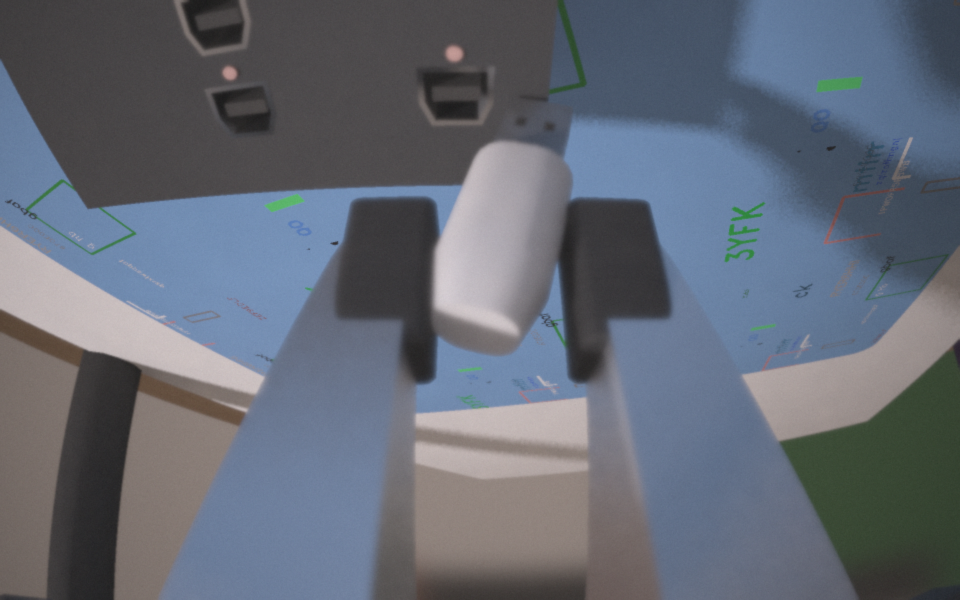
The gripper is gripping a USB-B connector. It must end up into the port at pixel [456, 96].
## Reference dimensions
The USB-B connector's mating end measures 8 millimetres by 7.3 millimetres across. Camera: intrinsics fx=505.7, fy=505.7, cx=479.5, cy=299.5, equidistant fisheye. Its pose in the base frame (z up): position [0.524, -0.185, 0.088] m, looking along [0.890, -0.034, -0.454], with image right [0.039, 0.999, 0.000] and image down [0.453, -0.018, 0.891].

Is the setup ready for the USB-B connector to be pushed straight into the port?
Not yet. Tilt the USB-B connector's tail end 15 degrees right, pivoting on its tip. Move the USB-B connector 11.0 mm left and 3.9 mm closer to the camera. Then push it straight in.
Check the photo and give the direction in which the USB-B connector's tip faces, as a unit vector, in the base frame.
[0.14, 0.25, -0.96]
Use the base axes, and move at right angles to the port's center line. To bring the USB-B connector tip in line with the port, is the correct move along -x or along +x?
-x
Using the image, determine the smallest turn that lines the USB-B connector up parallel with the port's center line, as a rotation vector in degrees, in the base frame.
[-15, 0, -2]
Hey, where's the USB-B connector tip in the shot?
[541, 123]
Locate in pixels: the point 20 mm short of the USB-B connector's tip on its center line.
[508, 226]
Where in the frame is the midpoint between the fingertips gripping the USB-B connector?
[500, 226]
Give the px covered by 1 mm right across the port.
7.6
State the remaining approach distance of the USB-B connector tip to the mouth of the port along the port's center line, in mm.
1.5 mm
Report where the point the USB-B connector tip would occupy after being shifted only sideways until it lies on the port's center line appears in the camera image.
[455, 102]
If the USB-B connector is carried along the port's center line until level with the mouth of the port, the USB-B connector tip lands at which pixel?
[539, 116]
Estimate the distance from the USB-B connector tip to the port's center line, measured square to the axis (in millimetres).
11.7
